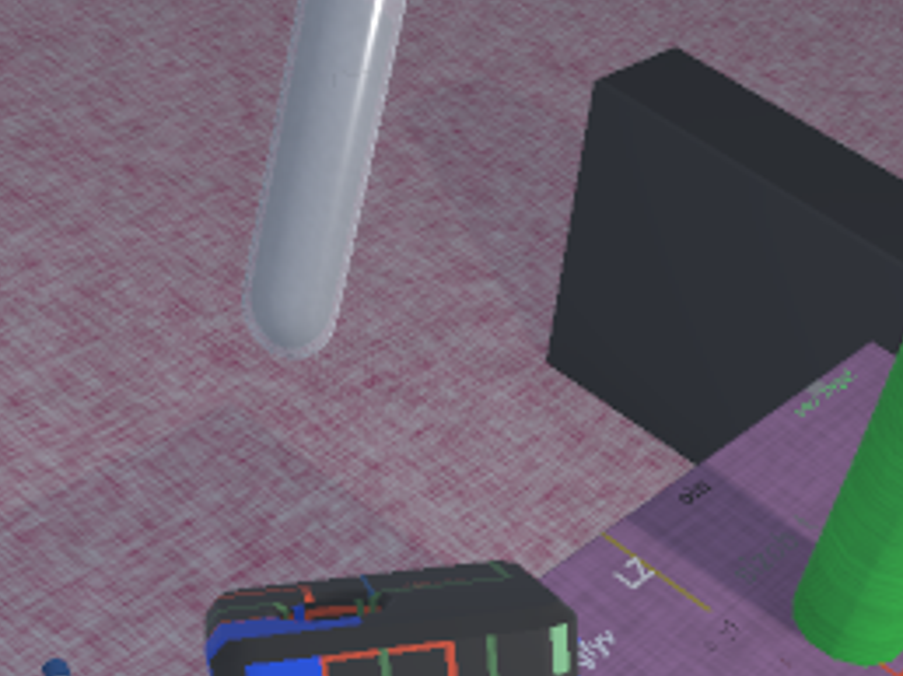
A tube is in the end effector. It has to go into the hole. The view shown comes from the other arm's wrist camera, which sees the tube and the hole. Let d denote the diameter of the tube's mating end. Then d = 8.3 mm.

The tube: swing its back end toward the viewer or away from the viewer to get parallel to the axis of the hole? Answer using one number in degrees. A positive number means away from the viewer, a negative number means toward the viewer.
-5
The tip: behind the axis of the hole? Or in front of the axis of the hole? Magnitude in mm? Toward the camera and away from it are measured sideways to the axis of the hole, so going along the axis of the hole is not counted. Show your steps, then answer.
Tip at (280, 355), hole at (331, 605)
Gap along the axis ≈ 22.9 mm
Pushed straight in, it lands at (318, 610)
Its miss has a component of 4.4 px toward the viewer
Scale that way ≈ 2.29 px/mm
Offset = 4.4 / 2.29 = 1.9 mm
=> In front, 1.9 mm
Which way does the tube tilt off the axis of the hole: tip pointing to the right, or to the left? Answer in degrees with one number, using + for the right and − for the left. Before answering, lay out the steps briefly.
Tip at (280, 355)
20 mm back along its center line: (331, 105)
If it were straight, that would be at (239, 85)
The difference has a component of 88.7 px to the right
At about 12.15 px/mm, that's 88.7 / 12.15 = 7.3 mm
Its back end leans asin(7.3 / 20) = 21° that way, so its tip points to the left
=> -21
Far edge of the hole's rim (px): (328, 593)
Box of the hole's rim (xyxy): [274, 591, 386, 619]
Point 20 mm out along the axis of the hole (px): (299, 387)
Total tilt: 22°
